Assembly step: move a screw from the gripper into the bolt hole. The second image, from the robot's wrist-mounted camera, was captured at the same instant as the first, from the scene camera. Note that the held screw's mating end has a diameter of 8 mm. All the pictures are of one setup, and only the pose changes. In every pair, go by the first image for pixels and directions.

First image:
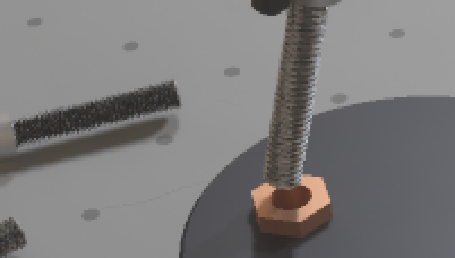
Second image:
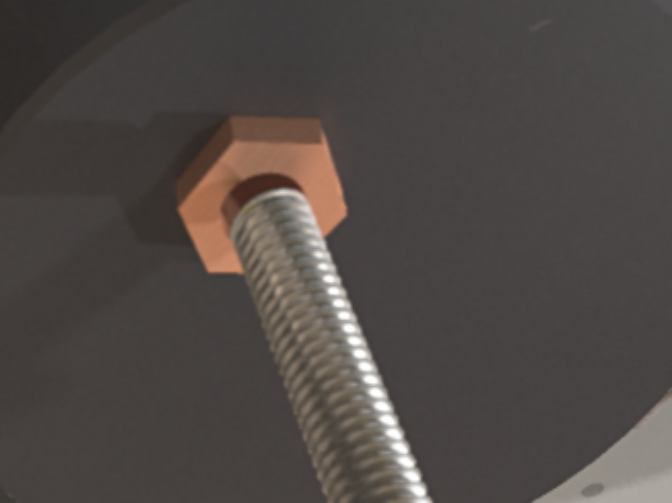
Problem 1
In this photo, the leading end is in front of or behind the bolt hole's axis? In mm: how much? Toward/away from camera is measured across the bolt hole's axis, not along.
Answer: 1.4 mm behind

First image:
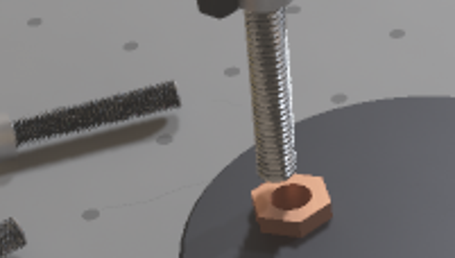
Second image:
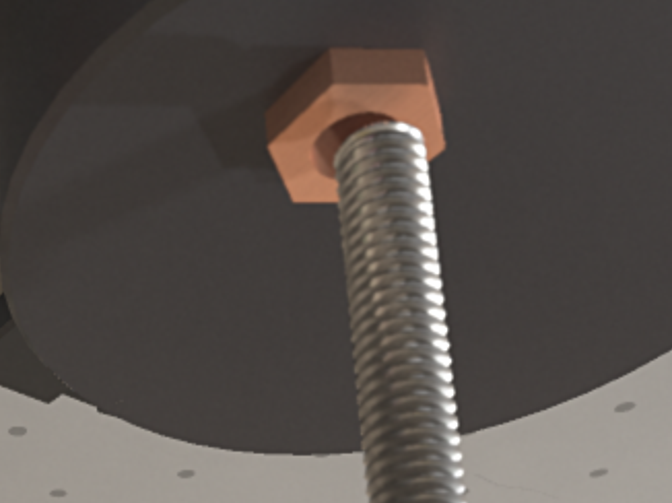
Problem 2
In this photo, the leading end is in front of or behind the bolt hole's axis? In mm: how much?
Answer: 3.5 mm behind

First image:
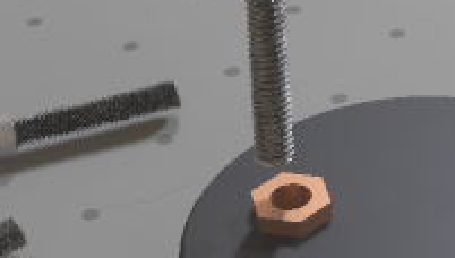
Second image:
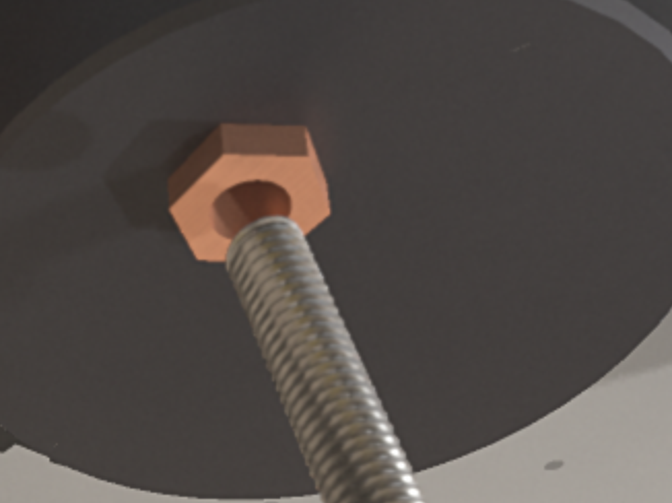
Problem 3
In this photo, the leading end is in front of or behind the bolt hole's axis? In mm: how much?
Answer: 2.8 mm behind

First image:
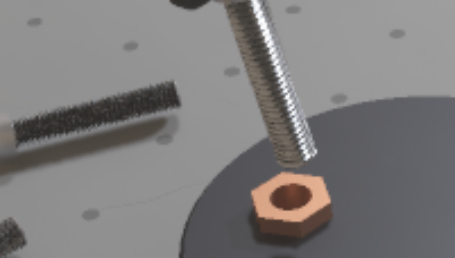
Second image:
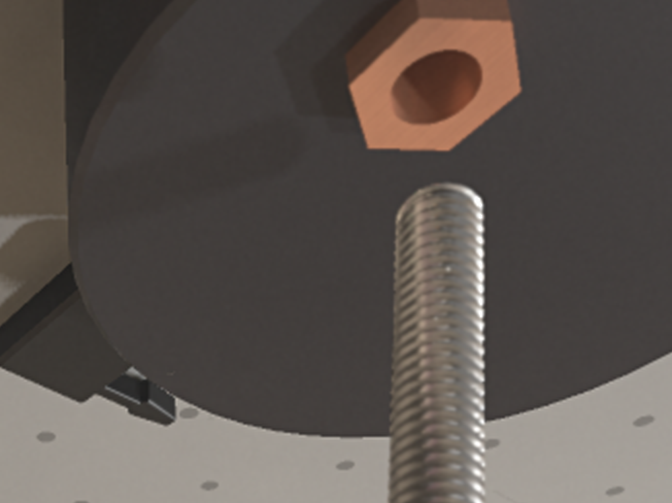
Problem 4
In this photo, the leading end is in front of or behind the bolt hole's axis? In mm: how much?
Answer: 2.7 mm in front

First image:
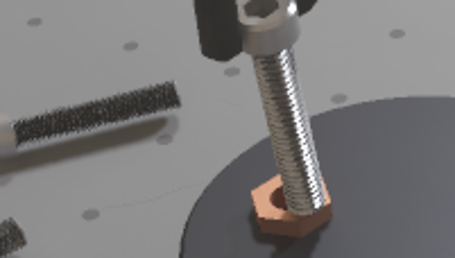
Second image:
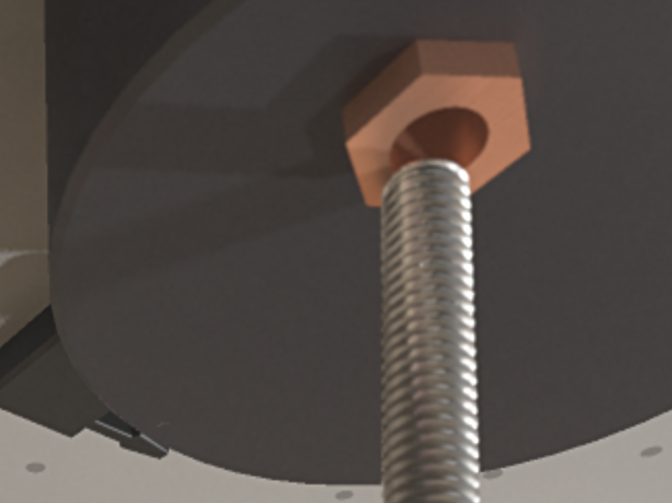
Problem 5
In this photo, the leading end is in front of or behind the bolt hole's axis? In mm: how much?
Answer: 3.3 mm in front

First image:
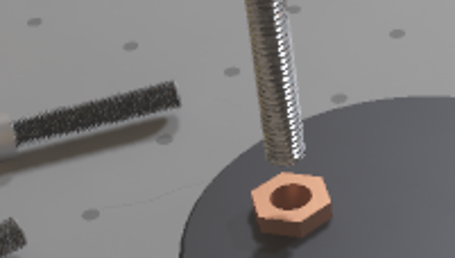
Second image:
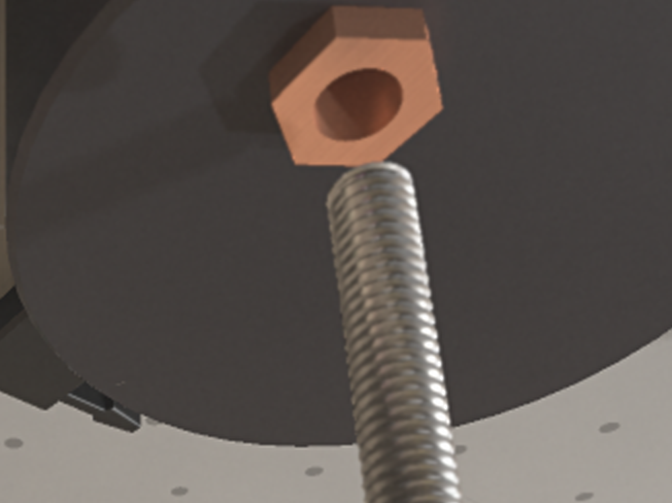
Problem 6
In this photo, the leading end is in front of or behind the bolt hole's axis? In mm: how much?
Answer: 0.0 mm
